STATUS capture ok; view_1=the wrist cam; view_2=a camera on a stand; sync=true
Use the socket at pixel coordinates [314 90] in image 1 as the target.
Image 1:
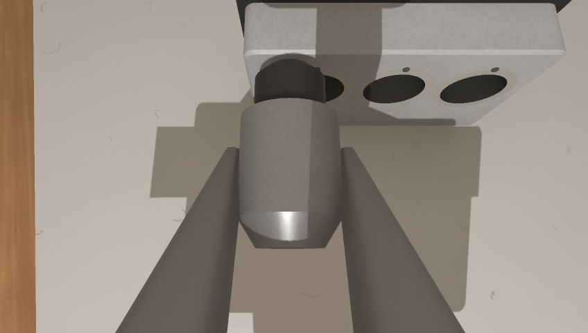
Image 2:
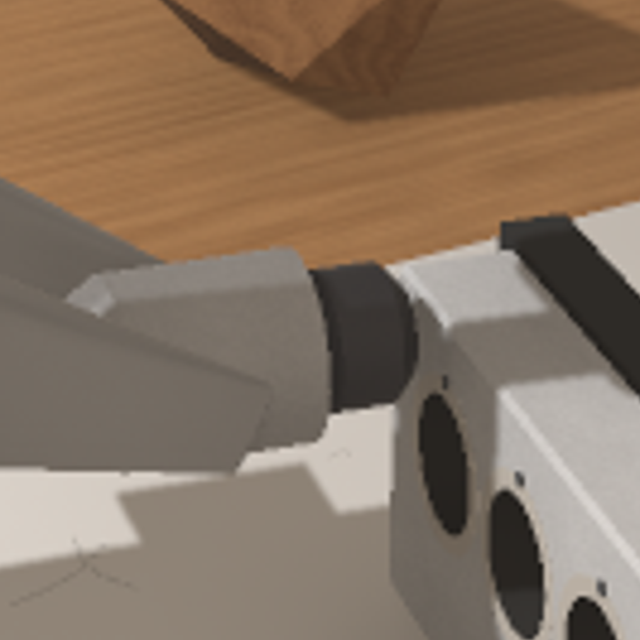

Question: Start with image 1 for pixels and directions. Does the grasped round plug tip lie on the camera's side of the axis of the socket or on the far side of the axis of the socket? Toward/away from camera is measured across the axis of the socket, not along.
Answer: Camera's side

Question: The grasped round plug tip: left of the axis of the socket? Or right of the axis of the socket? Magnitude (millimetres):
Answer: Left, 7.1 mm

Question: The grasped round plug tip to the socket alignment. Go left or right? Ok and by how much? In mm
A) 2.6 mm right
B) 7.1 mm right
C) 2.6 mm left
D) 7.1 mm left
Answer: B

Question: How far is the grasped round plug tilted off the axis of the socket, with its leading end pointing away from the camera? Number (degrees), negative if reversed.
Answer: 0

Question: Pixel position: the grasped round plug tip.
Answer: (289, 72)

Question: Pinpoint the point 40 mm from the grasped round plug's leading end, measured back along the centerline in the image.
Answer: (290, 220)

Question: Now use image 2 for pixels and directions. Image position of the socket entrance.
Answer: (444, 464)

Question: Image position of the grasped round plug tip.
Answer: (401, 329)

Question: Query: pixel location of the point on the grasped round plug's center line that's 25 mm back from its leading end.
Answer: (217, 357)

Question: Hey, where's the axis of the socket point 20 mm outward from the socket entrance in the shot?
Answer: (299, 488)

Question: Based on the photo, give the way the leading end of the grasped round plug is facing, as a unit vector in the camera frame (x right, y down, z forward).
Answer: [0.96, -0.17, 0.24]

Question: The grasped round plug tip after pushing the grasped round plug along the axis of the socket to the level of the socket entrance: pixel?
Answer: (427, 325)

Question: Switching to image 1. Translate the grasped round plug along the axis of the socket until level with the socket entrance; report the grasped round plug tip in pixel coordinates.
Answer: (289, 60)
